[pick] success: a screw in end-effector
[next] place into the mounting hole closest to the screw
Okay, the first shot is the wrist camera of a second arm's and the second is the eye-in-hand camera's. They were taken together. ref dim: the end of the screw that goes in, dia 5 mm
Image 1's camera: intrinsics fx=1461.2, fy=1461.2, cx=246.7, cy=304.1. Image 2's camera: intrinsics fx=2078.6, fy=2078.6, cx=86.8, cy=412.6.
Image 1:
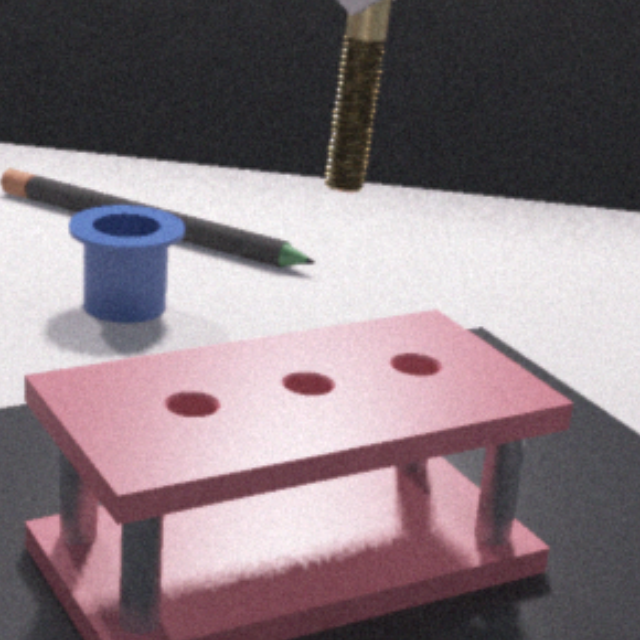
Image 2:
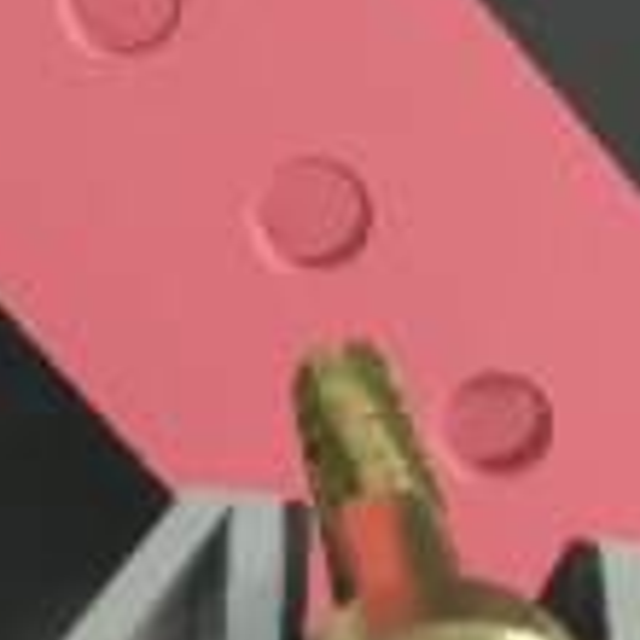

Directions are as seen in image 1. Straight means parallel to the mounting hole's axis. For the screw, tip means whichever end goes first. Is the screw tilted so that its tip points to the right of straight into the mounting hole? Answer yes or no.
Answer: no

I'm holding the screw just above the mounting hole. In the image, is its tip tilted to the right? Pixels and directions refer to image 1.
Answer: No

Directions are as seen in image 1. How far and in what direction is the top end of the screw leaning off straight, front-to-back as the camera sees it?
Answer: 2° away from the camera

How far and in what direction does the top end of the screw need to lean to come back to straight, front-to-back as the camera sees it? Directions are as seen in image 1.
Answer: 2° toward the camera
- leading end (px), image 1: (344, 187)
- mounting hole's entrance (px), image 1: (308, 383)
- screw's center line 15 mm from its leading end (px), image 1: (361, 66)
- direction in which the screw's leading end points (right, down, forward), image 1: [-0.11, 0.92, 0.37]
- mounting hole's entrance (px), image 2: (310, 218)
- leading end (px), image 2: (344, 388)
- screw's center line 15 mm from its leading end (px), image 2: (380, 514)
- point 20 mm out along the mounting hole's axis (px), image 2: (322, 302)
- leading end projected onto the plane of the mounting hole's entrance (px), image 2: (323, 257)
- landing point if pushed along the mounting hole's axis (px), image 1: (326, 383)

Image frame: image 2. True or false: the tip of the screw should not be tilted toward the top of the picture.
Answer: True

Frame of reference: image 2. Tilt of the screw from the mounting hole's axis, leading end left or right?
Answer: left

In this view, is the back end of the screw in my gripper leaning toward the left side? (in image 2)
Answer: No
